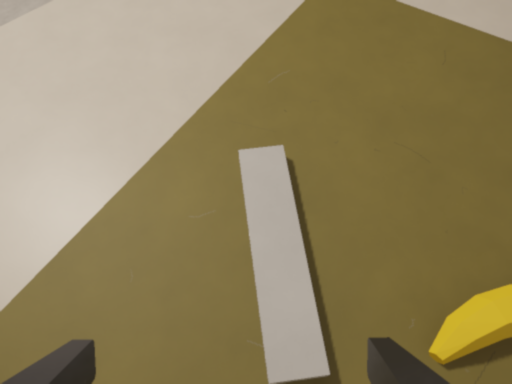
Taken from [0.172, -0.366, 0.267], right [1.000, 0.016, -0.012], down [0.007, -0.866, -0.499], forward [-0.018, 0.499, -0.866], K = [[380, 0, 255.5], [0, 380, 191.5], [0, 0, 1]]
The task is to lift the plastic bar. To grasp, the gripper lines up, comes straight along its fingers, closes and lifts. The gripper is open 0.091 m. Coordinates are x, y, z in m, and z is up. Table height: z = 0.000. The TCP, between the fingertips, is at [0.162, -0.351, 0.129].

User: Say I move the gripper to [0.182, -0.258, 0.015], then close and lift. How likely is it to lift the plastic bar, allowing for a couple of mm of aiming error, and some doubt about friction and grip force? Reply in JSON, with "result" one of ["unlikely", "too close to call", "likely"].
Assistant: {"result": "too close to call"}
